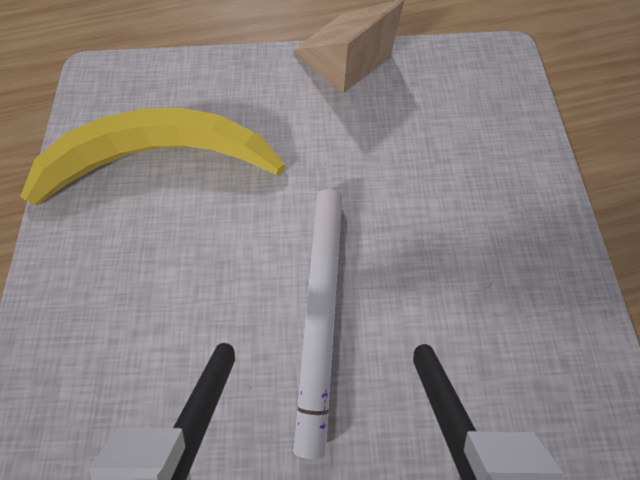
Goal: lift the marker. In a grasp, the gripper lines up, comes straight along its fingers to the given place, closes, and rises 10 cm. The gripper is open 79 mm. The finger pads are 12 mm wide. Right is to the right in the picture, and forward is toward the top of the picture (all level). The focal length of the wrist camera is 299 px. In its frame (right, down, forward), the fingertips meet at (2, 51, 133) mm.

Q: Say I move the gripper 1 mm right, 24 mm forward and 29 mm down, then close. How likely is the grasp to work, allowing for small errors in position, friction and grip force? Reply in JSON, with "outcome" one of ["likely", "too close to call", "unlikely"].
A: {"outcome": "likely"}

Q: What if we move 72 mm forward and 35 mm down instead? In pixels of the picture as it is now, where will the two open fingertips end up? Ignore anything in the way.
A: (260, 227) and (386, 227)

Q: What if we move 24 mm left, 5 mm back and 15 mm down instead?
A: (193, 362) and (355, 363)

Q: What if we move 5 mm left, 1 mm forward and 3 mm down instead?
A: (226, 350) and (399, 351)

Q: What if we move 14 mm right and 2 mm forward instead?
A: (267, 349) and (444, 350)

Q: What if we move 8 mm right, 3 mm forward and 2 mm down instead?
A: (254, 346) and (428, 347)

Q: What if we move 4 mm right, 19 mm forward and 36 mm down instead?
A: (262, 314) and (399, 315)
